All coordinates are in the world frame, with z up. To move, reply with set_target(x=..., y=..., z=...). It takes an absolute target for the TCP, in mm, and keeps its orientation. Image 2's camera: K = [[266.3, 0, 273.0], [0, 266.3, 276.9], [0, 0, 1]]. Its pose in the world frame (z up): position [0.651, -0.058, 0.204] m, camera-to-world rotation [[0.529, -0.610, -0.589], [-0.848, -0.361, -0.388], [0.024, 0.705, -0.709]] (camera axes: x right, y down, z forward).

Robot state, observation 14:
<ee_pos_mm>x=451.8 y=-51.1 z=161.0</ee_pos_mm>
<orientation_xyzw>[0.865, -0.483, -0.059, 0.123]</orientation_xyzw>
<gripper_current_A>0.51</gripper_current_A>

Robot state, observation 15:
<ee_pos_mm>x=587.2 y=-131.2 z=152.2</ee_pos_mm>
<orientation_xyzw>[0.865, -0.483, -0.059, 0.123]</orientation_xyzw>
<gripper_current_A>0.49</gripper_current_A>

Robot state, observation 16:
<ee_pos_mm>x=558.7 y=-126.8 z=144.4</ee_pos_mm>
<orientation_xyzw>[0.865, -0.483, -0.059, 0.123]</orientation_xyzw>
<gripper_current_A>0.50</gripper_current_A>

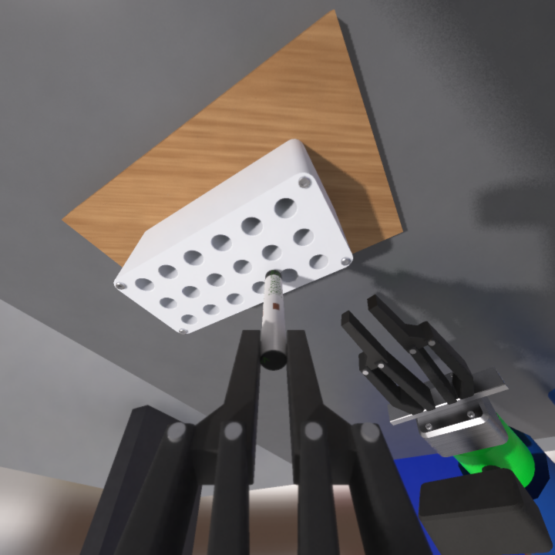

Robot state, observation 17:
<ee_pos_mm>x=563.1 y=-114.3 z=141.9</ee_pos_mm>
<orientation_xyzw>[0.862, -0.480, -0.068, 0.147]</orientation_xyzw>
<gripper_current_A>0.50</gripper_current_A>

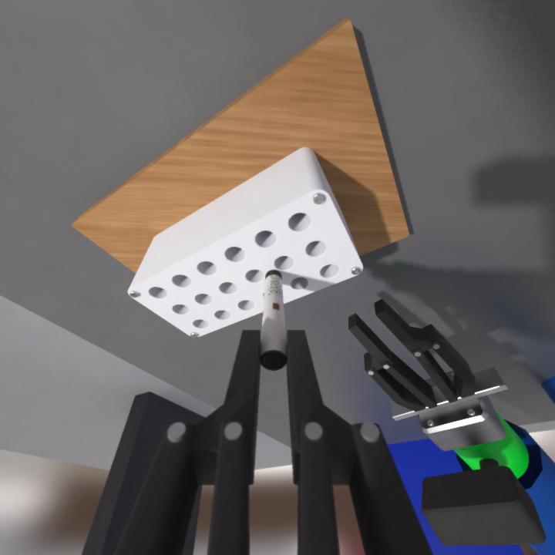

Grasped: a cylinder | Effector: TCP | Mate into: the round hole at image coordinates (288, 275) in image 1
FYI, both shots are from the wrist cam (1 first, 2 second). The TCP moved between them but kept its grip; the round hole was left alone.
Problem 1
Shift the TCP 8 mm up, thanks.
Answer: set_target(x=563.1, y=-114.3, z=149.9)
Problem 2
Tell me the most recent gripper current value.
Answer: 0.50 A
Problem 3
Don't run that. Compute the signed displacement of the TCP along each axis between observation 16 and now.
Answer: x=4.4 y=12.5 z=-2.5
